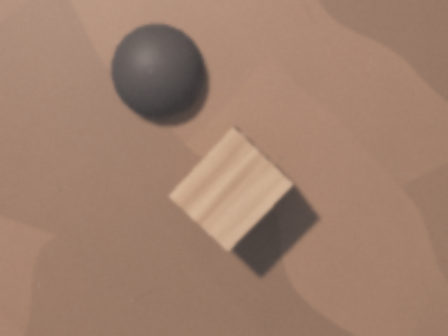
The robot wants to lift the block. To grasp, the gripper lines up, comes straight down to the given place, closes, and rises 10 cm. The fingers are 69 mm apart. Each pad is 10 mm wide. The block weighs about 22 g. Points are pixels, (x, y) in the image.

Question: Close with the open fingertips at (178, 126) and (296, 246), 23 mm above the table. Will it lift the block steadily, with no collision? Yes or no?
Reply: Yes
